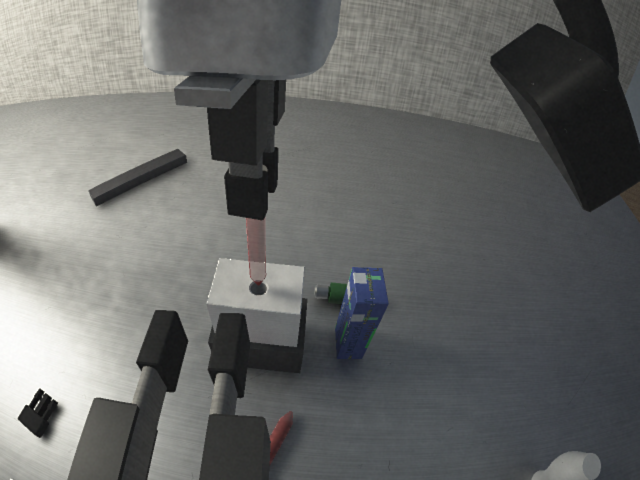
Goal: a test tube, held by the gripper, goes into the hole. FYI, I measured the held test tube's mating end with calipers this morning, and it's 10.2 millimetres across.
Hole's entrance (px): [258, 287]
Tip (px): [258, 283]
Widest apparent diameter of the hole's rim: 17 px
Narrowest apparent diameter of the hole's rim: 13 px
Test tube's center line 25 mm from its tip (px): [257, 258]
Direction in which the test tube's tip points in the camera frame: [-0.07, 0.69, 0.72]
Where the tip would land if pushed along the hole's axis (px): [258, 287]
